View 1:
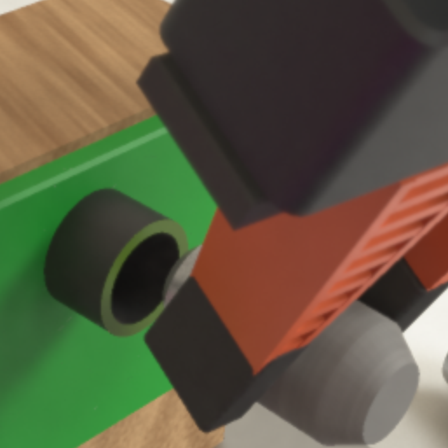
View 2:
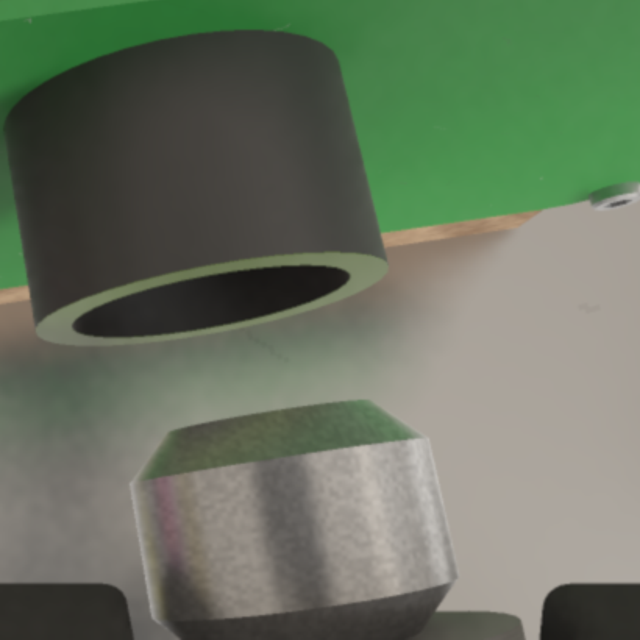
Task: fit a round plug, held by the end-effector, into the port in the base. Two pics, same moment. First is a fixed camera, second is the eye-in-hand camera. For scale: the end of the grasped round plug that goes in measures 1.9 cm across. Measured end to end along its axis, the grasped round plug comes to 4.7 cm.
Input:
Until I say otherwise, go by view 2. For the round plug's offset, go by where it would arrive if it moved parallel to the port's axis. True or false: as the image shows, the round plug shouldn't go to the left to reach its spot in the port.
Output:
False
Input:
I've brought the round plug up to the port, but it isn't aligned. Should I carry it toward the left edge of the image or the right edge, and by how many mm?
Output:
The left edge, 2 mm
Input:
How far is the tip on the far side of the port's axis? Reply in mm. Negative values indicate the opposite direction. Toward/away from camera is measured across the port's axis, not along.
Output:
-4
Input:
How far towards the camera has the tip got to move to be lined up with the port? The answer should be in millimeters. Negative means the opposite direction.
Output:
-4
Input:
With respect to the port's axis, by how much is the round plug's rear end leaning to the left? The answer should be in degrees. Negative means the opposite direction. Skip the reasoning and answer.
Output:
1
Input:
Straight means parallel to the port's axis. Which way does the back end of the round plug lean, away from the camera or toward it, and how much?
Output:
Away from the camera, 2 degrees.
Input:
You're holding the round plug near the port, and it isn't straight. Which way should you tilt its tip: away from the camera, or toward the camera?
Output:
away
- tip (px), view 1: (187, 277)
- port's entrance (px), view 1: (145, 278)
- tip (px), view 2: (267, 417)
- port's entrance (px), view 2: (209, 303)
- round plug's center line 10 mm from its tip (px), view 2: (298, 576)
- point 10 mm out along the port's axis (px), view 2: (237, 447)
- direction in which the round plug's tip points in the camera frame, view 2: [-0.14, -0.96, 0.24]
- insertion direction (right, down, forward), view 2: [-0.15, -0.95, 0.27]
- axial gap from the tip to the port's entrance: 9 mm
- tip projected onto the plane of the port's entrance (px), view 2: (240, 287)
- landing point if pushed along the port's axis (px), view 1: (152, 258)
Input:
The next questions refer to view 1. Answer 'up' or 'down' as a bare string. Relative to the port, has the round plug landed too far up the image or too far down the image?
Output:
up
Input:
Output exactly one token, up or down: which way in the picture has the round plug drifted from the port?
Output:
up
